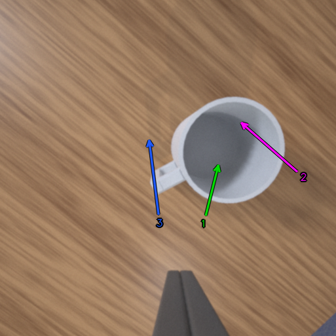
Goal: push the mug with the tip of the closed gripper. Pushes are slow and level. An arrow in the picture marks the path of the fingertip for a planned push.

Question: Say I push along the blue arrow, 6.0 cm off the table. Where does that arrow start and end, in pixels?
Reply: From [158, 213] to [149, 140]

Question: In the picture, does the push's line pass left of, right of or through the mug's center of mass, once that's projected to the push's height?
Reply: Left of it

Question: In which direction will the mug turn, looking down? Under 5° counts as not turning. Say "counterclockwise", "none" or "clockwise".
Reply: clockwise
